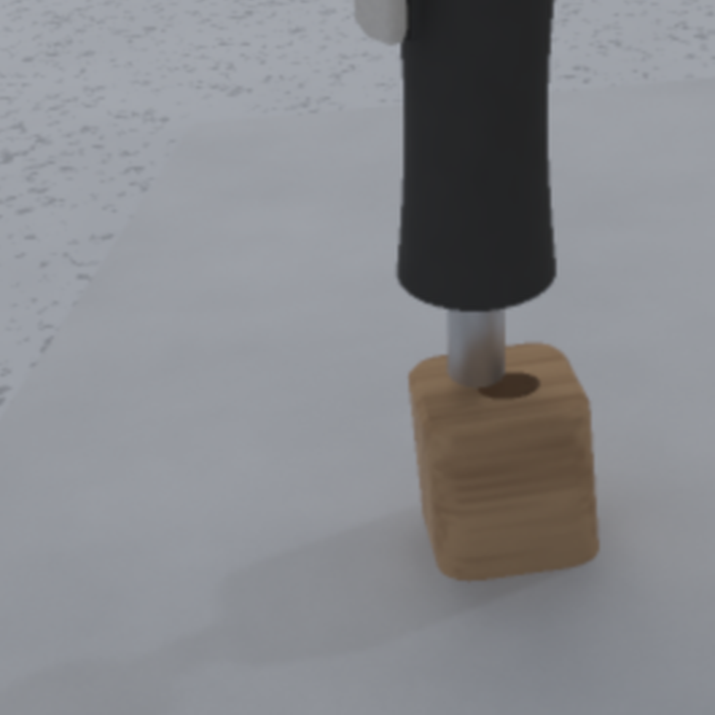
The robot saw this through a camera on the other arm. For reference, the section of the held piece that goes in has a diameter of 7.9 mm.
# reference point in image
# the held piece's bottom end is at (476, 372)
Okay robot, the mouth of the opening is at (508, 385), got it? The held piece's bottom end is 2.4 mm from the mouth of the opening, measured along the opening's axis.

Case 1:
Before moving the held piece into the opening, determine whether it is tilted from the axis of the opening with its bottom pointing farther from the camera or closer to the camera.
farther
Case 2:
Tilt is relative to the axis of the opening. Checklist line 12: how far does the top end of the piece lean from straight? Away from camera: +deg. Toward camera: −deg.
-9°
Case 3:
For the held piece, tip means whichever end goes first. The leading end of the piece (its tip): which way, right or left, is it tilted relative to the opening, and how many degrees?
Left, 4°
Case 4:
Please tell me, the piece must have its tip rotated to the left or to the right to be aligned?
To the right.
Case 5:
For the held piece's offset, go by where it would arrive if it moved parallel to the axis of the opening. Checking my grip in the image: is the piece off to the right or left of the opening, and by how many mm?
Left, 4.2 mm
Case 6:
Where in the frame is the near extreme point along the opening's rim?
(510, 399)
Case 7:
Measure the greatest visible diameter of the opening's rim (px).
64
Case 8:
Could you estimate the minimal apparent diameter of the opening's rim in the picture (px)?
27
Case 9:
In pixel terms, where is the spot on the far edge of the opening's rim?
(507, 372)
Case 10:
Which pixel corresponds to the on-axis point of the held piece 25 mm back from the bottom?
(475, 210)
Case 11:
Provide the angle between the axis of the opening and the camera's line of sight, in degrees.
65
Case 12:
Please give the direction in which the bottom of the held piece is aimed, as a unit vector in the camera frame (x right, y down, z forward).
[0.08, 0.83, 0.56]
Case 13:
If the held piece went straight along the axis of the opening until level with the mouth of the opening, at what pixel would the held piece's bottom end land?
(477, 388)
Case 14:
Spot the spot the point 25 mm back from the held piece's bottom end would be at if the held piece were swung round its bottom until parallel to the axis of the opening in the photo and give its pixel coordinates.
(460, 199)
